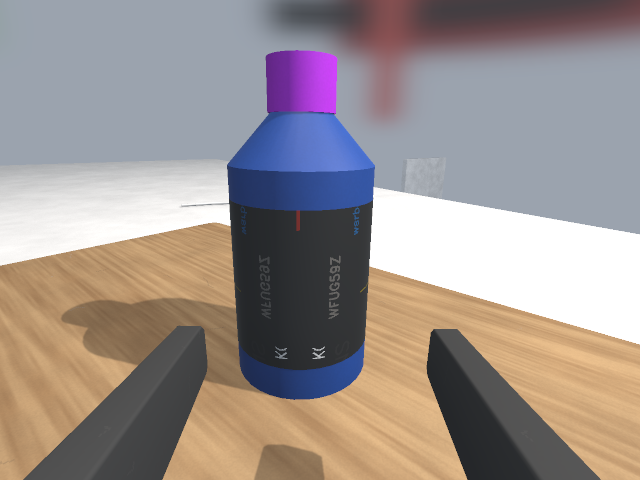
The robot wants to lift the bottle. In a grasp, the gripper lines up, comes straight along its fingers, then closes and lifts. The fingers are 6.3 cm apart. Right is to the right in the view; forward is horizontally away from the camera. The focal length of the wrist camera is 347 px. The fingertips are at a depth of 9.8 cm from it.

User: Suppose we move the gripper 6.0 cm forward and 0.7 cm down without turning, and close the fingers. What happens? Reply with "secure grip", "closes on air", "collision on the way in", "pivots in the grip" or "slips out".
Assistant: collision on the way in

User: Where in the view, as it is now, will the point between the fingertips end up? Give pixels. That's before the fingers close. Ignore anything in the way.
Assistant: (319, 283)

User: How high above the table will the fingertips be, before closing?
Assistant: 4.2 cm

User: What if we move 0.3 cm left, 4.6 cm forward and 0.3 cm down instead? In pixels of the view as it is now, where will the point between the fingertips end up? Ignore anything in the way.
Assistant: (311, 290)
